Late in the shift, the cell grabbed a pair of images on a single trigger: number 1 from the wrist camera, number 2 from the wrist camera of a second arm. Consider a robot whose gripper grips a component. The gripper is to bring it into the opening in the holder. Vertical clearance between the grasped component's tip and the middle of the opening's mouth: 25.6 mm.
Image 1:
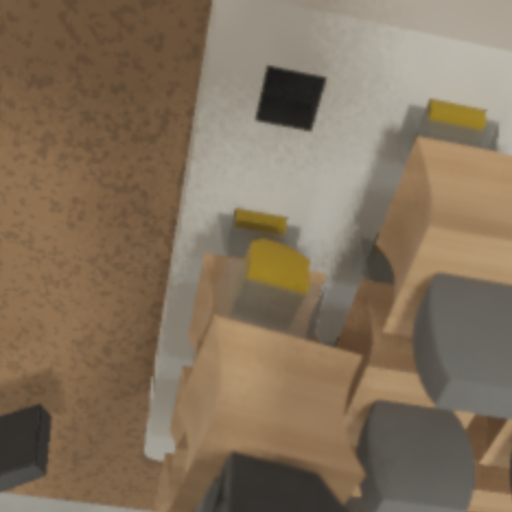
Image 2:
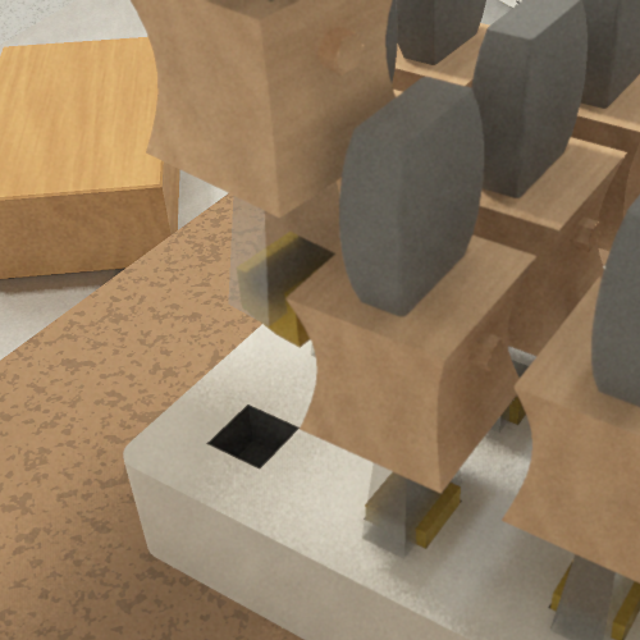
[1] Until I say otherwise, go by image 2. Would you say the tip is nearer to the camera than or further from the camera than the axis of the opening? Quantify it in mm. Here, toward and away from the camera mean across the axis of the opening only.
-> 8 mm nearer
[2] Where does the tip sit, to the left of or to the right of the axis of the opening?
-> right
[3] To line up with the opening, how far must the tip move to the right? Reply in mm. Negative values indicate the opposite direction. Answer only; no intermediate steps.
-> -8
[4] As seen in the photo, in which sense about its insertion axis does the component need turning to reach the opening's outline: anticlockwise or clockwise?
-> anticlockwise
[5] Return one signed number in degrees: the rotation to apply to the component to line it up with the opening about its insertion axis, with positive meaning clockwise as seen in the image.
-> -7.1
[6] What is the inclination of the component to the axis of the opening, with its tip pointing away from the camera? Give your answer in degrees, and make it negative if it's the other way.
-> 1.4
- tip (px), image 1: (271,252)
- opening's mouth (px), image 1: (290,99)
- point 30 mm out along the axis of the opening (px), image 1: (290,214)
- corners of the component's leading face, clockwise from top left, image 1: (263,238), (288,245), (279,265), (254,258)
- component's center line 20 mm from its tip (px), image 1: (267,341)
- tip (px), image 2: (298,332)
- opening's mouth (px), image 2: (253,435)
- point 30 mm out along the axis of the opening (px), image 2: (230,277)
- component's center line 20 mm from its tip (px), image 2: (286,204)
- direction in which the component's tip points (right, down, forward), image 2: [0.01, 0.73, 0.68]
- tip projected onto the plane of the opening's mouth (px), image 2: (311,465)
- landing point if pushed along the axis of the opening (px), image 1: (272,156)
